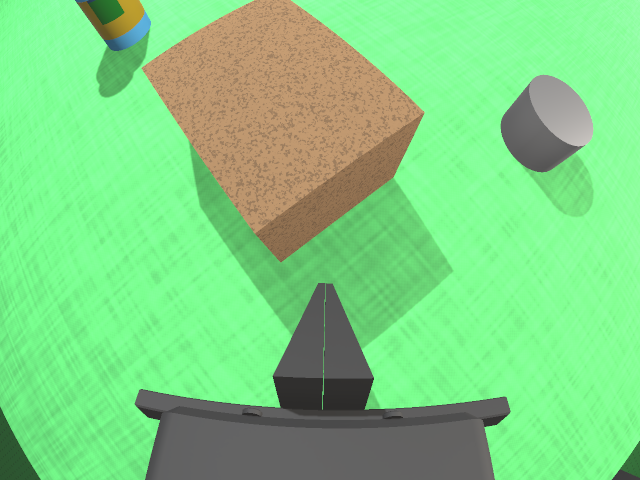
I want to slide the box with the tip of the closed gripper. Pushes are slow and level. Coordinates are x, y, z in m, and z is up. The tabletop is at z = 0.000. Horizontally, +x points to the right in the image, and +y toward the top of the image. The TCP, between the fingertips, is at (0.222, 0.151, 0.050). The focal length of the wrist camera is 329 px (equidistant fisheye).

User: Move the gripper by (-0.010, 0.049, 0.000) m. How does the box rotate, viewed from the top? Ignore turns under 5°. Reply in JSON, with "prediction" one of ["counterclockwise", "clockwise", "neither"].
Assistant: {"prediction": "neither"}
